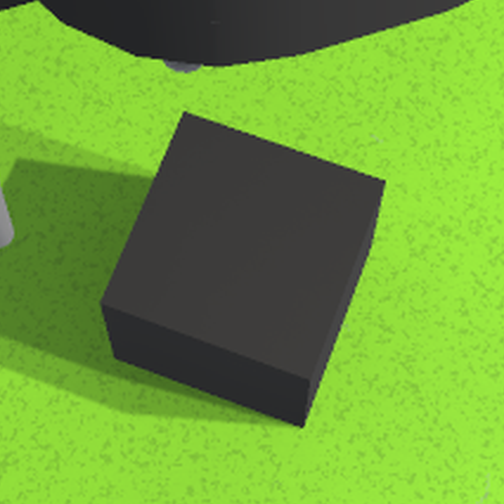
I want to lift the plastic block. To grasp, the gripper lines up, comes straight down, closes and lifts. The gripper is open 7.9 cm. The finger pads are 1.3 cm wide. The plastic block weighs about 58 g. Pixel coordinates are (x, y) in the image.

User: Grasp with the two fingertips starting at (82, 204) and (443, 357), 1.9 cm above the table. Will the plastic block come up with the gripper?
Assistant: Yes.
